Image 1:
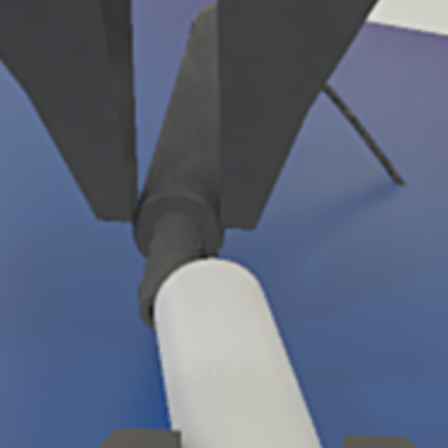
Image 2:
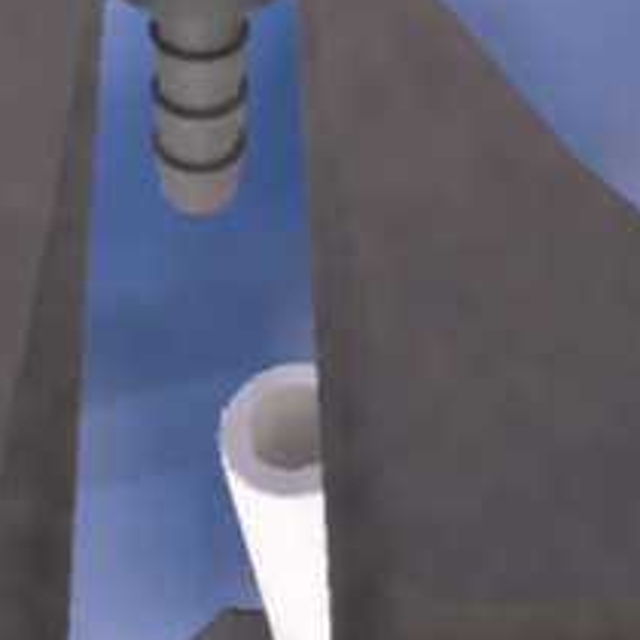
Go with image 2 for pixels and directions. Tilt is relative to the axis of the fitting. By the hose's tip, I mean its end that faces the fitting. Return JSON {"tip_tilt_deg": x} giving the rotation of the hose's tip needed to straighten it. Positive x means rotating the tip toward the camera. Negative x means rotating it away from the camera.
{"tip_tilt_deg": 4}

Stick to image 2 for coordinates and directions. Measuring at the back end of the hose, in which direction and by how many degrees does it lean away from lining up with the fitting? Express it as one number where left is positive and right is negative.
-12°

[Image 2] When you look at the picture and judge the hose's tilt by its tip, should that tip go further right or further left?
The tip should go further right.

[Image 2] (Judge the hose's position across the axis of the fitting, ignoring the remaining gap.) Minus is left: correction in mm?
-8.8 mm

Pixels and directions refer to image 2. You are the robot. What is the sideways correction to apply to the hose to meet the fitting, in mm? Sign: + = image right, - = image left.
-8.8 mm

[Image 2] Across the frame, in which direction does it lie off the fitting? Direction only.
right

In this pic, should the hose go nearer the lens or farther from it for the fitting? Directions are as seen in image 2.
Farther

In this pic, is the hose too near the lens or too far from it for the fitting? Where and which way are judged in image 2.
Too near

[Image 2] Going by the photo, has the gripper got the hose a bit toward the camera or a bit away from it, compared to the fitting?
A bit toward the camera, 11.1 mm.
